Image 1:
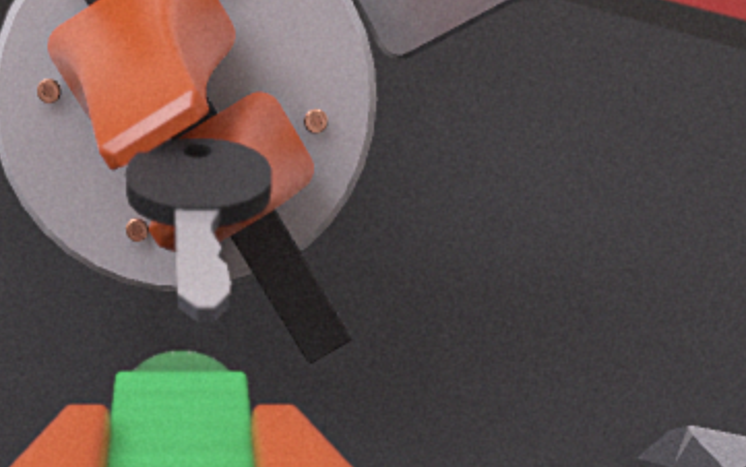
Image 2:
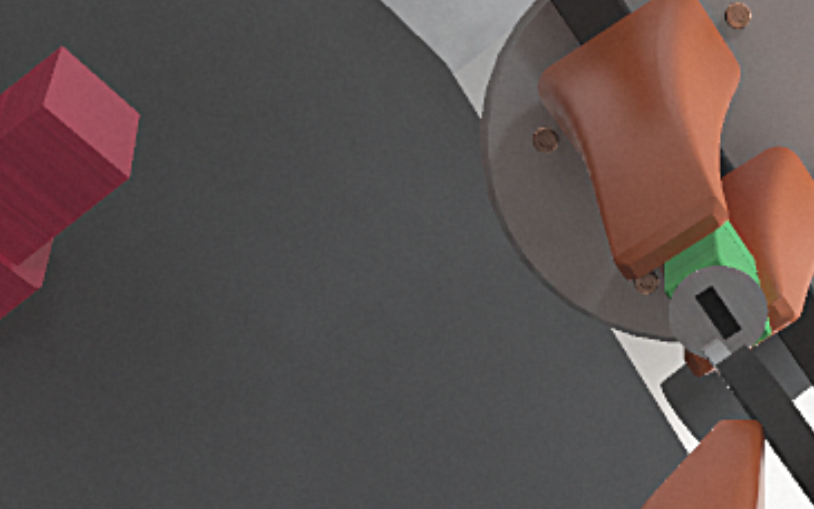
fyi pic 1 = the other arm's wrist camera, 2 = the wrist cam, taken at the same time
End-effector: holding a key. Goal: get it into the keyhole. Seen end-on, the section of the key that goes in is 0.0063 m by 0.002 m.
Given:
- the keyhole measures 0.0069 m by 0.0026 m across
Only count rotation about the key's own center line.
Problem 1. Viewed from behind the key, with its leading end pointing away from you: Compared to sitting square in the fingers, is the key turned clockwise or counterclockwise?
counterclockwise
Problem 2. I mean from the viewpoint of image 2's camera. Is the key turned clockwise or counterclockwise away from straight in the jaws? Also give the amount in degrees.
33° counterclockwise
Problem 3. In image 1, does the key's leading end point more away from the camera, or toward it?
toward
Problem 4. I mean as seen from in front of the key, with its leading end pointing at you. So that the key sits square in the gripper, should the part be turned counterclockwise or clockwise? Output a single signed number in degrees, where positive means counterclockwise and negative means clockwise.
33
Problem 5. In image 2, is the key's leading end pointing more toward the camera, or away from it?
away
